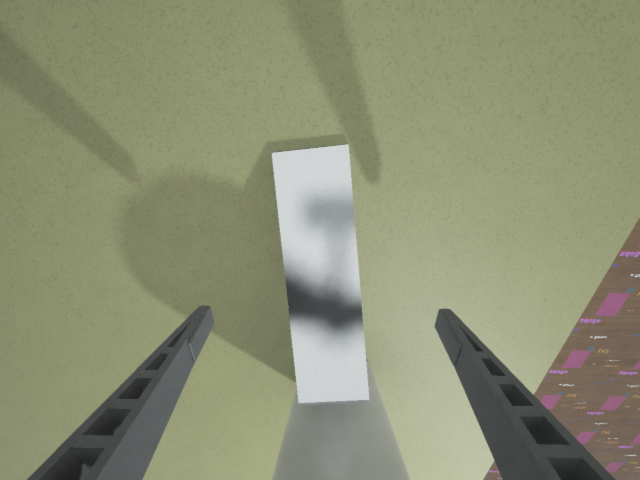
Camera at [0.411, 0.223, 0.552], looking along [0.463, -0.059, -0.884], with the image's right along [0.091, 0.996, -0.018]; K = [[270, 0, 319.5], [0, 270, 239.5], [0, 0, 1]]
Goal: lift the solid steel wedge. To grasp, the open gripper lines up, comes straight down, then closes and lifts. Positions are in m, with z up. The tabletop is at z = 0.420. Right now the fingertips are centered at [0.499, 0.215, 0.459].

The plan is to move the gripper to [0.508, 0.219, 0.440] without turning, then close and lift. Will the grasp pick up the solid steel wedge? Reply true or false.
true

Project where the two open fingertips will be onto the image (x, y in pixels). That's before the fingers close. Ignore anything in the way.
[236, 302] and [427, 304]

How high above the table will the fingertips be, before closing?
0.020 m
